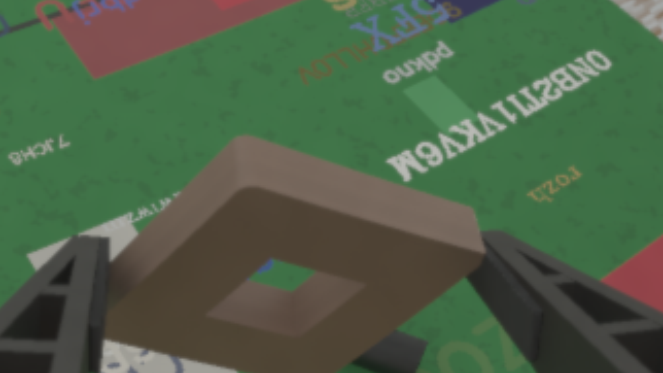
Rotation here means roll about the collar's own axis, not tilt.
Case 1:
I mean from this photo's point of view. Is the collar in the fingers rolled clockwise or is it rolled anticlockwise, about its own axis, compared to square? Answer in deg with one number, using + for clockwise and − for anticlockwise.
29
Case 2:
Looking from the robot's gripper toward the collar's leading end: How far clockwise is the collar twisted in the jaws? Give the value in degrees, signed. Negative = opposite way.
29
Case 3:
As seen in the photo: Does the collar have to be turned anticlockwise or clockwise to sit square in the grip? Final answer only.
anticlockwise
